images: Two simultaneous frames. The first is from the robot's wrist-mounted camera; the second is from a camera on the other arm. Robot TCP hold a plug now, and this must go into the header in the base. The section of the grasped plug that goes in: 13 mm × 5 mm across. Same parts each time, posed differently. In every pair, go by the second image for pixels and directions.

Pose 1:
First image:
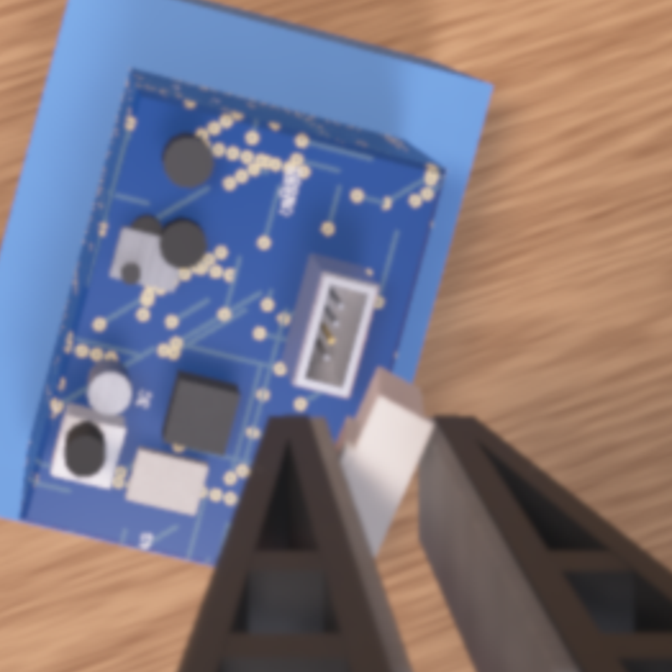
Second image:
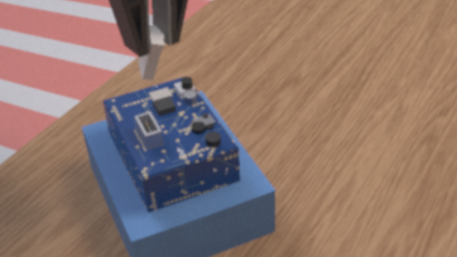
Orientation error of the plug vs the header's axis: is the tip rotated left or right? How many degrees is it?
left, 19°
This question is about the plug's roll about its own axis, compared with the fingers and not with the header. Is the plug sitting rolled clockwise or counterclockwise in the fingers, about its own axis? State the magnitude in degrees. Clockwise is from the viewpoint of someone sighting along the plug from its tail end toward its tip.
clockwise, 26°
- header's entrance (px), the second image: (147, 123)

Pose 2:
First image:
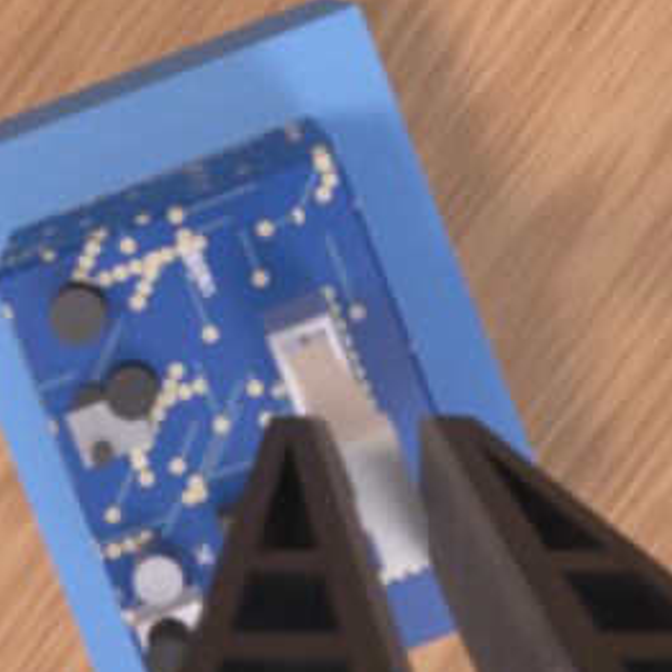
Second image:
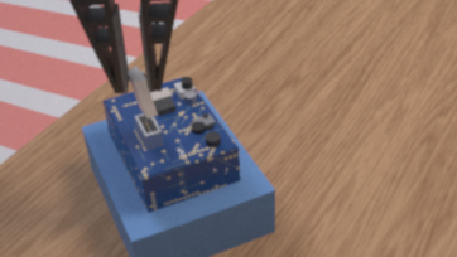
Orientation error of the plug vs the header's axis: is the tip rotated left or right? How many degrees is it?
right, 10°
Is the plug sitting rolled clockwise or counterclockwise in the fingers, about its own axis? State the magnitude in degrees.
counterclockwise, 21°
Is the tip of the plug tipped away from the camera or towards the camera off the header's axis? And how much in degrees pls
towards, 7°
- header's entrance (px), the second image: (147, 123)

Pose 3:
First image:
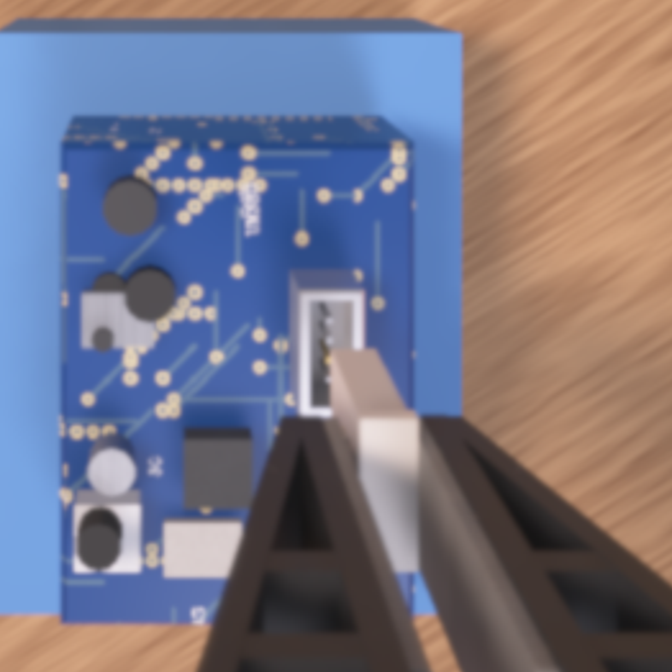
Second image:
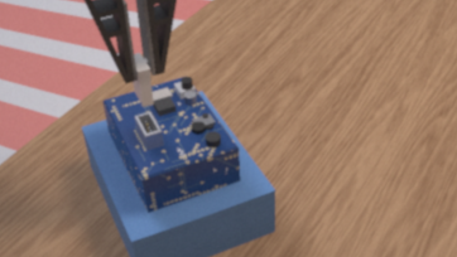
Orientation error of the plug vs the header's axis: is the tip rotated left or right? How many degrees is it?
0°
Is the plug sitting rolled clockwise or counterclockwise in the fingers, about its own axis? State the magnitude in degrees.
0°
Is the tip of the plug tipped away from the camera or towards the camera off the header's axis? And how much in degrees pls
0°
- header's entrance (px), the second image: (147, 123)

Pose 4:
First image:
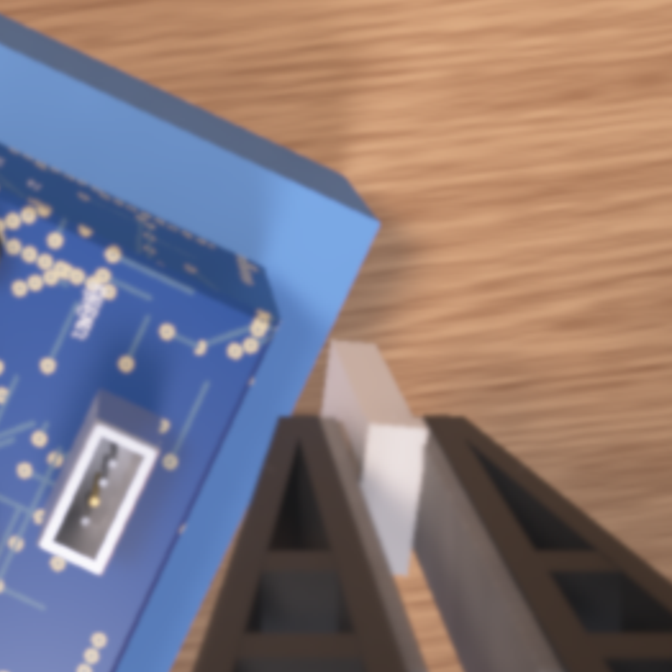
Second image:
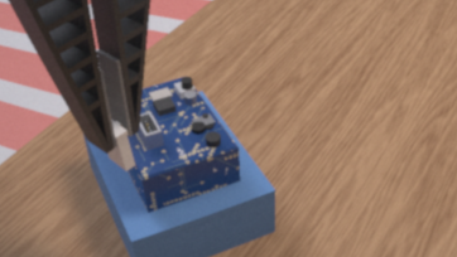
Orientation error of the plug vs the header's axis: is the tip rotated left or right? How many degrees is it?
right, 4°
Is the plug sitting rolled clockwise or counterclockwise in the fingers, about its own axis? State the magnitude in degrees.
clockwise, 7°
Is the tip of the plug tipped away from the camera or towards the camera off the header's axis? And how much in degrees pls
towards, 2°
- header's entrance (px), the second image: (147, 123)

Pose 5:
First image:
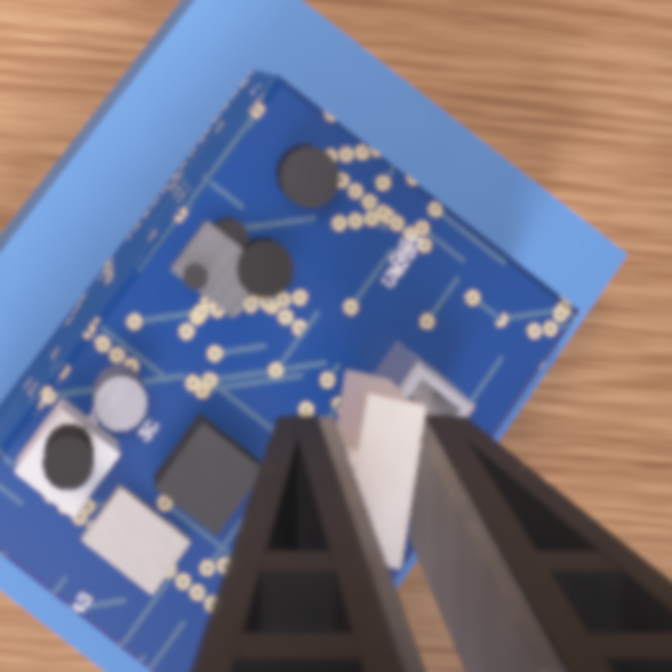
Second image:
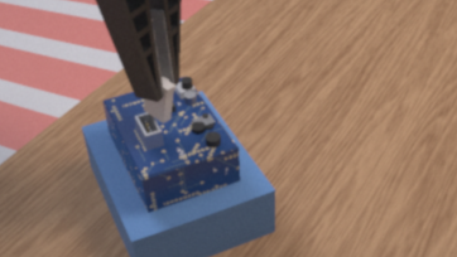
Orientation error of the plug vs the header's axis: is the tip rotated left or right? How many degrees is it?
left, 10°
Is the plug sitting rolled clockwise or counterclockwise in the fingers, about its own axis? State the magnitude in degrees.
clockwise, 12°
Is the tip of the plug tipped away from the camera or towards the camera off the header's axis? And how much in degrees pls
towards, 1°
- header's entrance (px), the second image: (147, 123)

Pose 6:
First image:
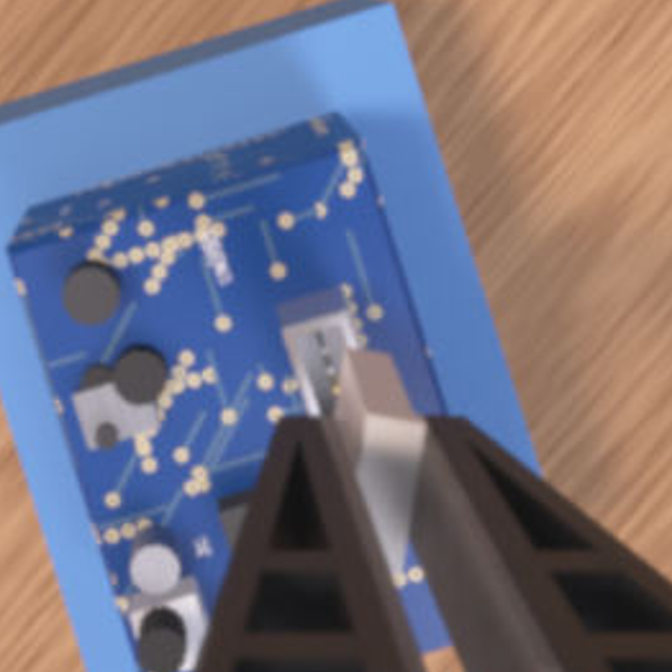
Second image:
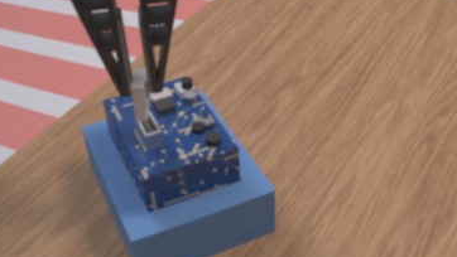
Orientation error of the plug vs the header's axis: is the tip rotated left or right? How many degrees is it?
left, 2°
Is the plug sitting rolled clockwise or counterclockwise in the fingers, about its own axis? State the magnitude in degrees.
clockwise, 9°
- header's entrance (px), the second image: (147, 123)
